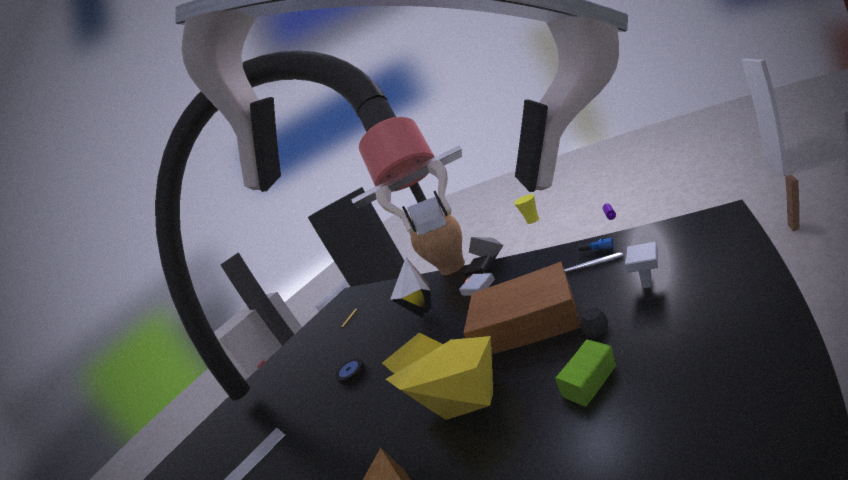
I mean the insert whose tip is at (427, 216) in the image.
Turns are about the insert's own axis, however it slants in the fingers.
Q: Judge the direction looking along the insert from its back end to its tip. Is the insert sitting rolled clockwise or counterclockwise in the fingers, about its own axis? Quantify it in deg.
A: 6 degrees counterclockwise

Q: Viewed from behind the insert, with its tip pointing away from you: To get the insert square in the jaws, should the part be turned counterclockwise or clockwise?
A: clockwise
